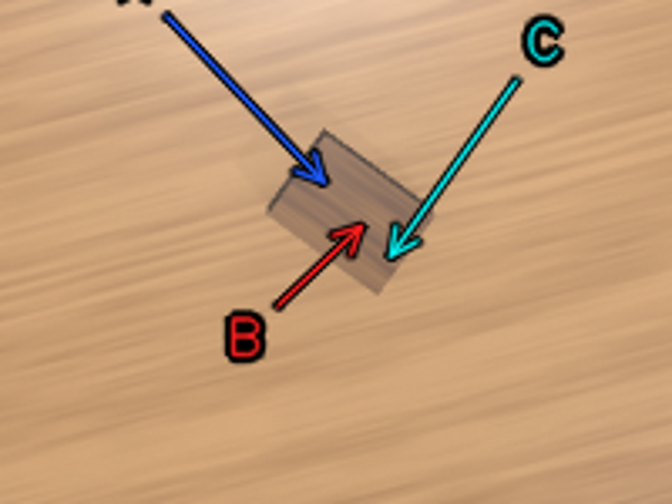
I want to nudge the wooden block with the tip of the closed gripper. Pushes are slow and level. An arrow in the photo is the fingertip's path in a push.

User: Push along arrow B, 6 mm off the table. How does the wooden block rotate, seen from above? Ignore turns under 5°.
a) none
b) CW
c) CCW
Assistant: c
